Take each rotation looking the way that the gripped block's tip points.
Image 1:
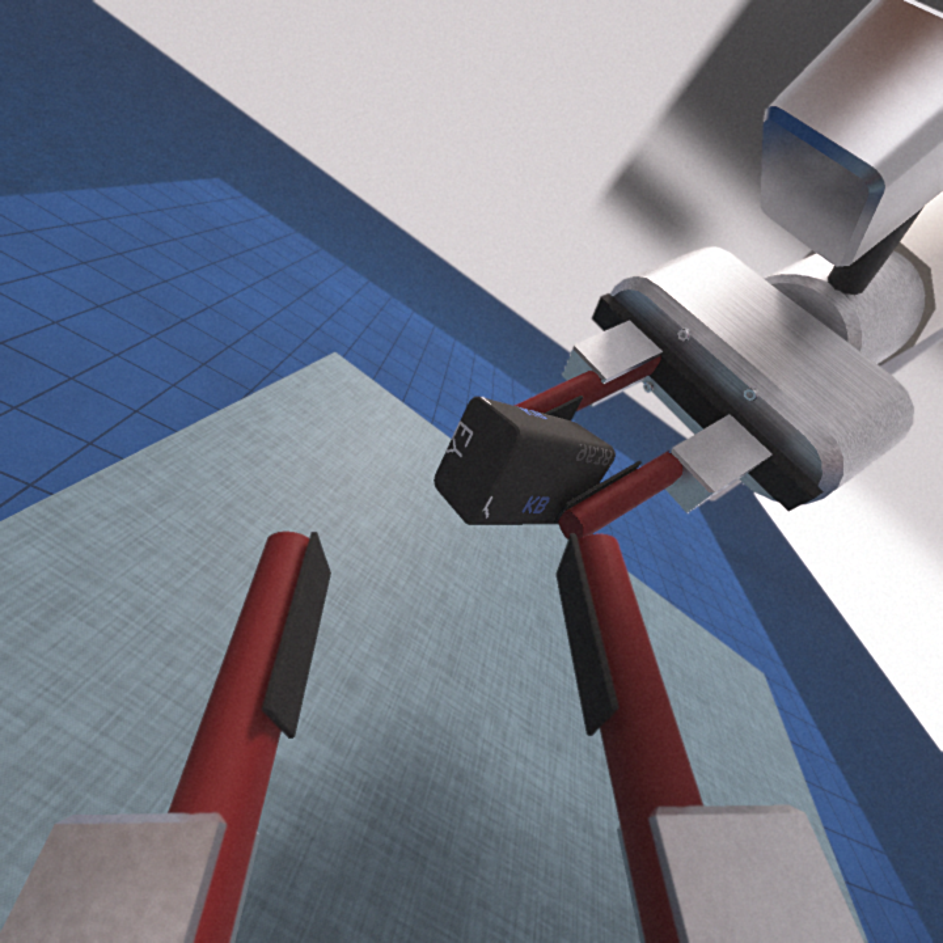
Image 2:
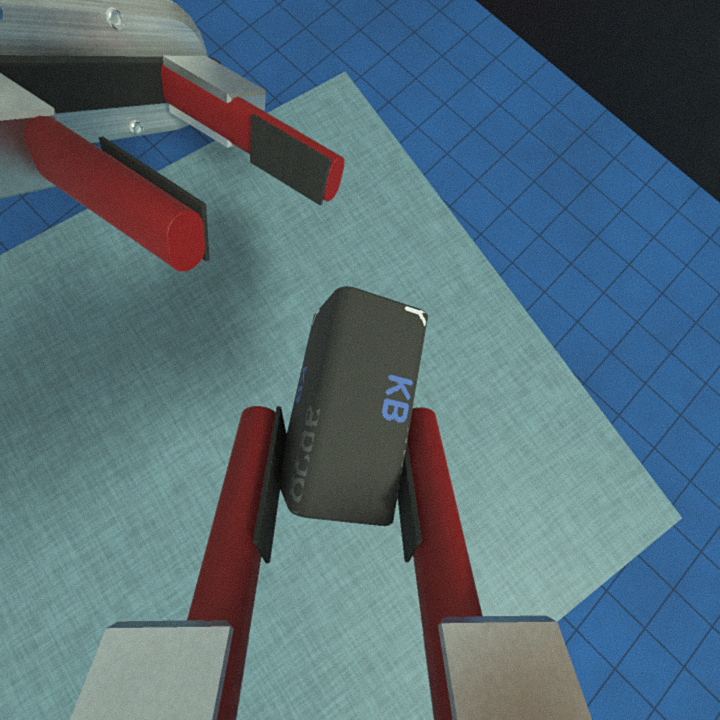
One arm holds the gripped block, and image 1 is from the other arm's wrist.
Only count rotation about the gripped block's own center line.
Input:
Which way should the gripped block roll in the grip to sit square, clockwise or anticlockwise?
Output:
Anticlockwise
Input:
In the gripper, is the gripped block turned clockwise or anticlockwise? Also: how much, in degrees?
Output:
17° clockwise
